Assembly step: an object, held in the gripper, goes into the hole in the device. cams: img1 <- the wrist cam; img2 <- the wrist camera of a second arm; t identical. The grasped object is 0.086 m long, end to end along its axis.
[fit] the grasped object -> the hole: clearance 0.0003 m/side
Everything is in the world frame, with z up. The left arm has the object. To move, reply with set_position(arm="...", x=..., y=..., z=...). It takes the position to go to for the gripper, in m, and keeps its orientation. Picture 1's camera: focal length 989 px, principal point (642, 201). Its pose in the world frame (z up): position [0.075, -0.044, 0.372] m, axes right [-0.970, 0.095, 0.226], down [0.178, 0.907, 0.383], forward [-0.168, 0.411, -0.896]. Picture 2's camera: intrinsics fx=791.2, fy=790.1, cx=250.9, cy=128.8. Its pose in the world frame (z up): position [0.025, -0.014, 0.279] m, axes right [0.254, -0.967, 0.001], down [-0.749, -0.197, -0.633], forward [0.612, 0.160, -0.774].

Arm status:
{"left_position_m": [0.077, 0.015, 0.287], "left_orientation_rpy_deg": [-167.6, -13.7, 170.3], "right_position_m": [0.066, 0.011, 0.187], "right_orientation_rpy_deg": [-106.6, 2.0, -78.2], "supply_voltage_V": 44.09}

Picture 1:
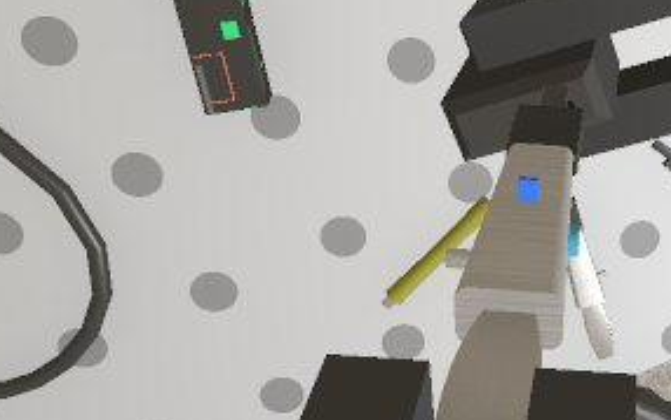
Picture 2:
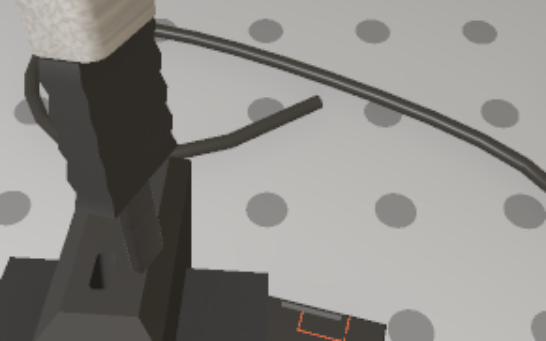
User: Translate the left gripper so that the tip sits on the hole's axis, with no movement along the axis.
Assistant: set_position(arm="left", x=0.077, y=0.020, z=0.287)
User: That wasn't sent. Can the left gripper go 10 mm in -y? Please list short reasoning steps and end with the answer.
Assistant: Now at [0.077, 0.015, 0.287]
Move by [0.000, -0.010, 0.000]
x: 0.077 + 0.000 = 0.077
y: 0.015 - 0.010 = 0.005
z: 0.287 + 0.000 = 0.287
Answer: set_position(arm="left", x=0.077, y=0.005, z=0.287)
